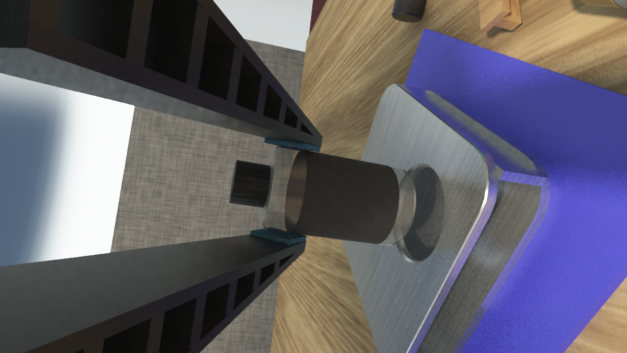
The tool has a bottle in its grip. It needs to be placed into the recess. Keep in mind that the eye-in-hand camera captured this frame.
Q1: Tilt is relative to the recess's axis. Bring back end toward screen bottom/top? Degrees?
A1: Toward screen bottom, 2°

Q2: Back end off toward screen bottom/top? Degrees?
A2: Toward screen top, 2°

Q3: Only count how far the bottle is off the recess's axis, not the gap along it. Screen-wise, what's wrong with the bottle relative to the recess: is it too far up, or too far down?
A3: It's too far up on the screen.

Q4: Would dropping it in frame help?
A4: Yes

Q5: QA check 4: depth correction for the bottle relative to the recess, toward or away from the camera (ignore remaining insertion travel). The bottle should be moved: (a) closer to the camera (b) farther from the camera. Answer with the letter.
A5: a

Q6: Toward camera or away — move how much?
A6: 4.3 mm toward the camera.

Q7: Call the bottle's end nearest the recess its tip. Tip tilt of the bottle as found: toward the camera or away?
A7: As found, the tip is tilted 2° away from the camera.

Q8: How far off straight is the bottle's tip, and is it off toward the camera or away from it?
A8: 2°, away from the camera
